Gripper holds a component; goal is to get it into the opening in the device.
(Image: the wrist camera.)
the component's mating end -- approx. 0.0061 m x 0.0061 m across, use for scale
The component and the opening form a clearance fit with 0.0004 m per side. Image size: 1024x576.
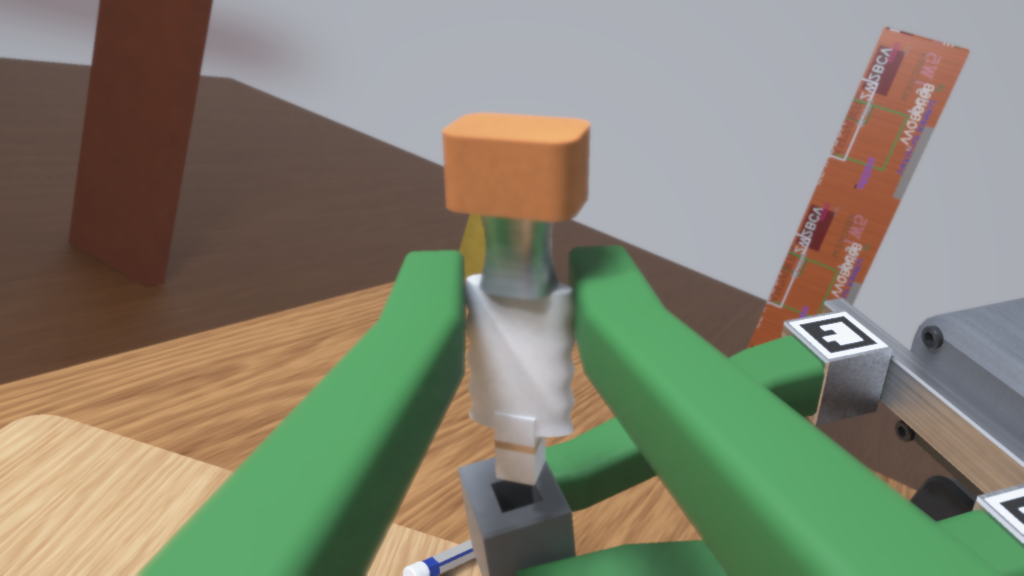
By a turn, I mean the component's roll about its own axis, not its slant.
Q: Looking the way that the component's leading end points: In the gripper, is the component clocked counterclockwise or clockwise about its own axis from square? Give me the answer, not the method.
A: clockwise

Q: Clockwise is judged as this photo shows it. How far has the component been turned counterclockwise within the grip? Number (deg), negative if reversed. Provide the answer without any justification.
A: -20

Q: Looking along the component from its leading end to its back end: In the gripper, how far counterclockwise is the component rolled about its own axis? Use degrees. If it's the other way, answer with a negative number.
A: 20

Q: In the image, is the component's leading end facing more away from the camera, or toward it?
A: away
